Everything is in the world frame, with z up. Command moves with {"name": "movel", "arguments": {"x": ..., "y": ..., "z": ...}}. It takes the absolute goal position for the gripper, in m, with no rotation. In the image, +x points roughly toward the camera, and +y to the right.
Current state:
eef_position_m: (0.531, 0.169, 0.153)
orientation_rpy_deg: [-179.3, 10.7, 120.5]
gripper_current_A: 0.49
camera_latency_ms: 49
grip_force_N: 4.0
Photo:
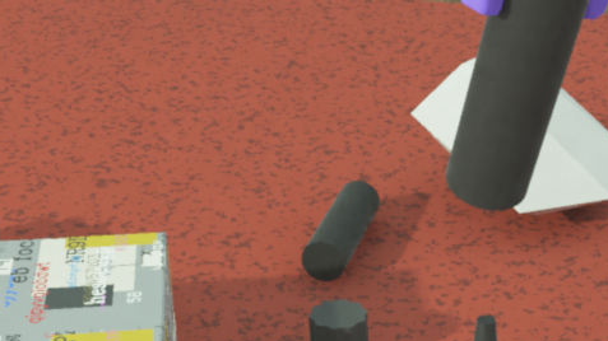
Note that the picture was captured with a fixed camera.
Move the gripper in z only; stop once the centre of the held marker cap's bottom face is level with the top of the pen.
{"name": "movel", "arguments": {"x": 0.531, "y": 0.169, "z": 0.128}}

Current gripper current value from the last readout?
0.49 A

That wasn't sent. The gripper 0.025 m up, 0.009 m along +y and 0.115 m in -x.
{"name": "movel", "arguments": {"x": 0.416, "y": 0.178, "z": 0.178}}
